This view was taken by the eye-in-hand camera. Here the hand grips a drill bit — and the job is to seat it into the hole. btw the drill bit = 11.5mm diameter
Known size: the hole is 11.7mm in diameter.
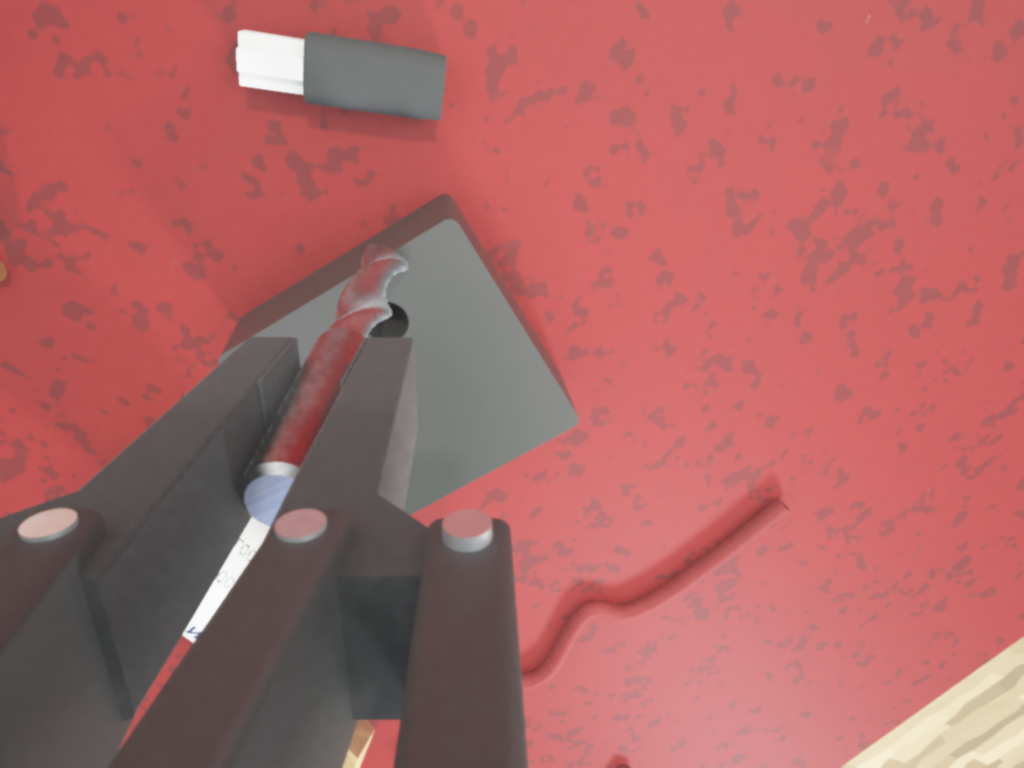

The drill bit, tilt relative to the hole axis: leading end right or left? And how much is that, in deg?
right, 7°

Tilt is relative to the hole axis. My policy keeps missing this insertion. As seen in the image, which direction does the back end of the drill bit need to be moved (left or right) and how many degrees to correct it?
Right, 7 degrees

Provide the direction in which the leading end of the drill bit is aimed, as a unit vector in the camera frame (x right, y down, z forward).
[-0.01, -0.50, 0.87]

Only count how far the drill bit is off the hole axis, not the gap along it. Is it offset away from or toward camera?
Toward

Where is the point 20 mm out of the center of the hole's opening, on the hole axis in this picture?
[384, 356]

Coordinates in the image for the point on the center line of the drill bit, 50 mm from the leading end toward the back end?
[347, 347]

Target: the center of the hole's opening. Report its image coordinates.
[386, 322]

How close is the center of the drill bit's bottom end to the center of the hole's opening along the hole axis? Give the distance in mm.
0.8 mm

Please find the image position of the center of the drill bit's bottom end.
[387, 257]

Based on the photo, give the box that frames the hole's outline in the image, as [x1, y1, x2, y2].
[364, 301, 408, 342]

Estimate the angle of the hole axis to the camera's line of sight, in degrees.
24°

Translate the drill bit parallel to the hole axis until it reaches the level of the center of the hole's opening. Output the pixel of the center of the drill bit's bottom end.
[387, 256]

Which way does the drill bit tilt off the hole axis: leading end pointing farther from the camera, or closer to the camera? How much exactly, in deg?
closer, 1°

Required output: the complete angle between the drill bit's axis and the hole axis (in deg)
7°

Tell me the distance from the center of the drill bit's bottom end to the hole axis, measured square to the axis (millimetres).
18.1 mm
